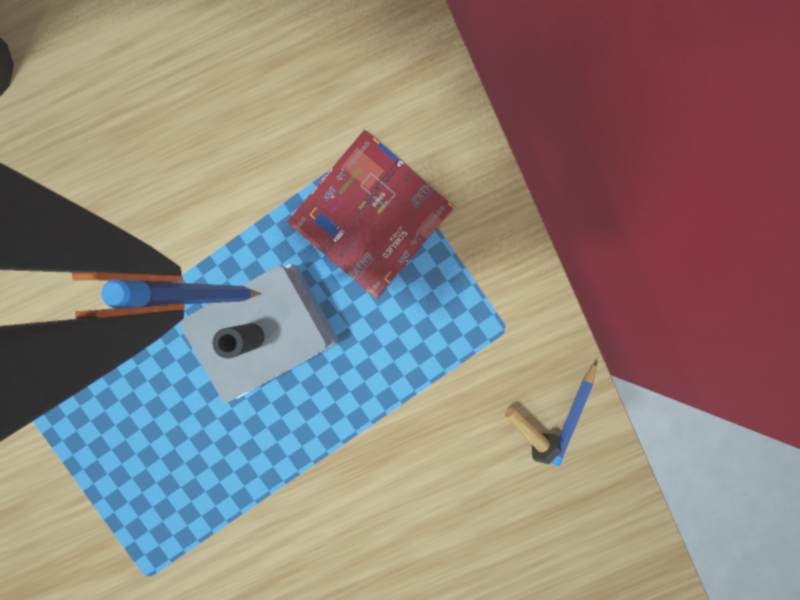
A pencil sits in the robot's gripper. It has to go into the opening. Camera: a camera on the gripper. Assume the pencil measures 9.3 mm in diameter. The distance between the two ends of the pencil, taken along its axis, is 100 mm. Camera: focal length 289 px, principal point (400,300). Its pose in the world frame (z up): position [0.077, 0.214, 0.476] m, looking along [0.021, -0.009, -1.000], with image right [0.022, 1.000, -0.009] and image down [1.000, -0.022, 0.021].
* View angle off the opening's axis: 32°

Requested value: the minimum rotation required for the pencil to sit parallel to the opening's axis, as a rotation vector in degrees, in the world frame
[1, 0, 0]

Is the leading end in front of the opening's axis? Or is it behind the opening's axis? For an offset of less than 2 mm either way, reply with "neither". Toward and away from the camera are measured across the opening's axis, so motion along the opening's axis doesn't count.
In front

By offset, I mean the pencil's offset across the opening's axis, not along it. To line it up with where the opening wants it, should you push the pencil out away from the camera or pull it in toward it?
Push out
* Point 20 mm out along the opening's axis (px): (207,348)

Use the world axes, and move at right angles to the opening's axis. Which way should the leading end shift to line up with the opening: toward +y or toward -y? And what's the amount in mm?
26.2 mm -y
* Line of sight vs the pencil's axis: 25°

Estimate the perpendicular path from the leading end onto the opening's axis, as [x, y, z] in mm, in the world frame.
[33.3, -26.2, 0.0]

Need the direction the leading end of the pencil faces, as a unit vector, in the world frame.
[0.00, -0.01, -1.00]
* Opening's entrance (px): (227,343)
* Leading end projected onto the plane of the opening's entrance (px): (264,293)

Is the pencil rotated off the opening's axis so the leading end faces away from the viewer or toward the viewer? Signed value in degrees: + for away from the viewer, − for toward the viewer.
1
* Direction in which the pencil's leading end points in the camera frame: [0.00, -0.02, 1.00]
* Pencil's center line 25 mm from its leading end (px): (240,293)

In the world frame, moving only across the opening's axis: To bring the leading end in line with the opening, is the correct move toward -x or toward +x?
+x
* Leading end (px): (260,293)
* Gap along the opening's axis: 4.3 mm
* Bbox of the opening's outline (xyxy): [218, 333, 236, 352]
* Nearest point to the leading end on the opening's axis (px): (223,344)
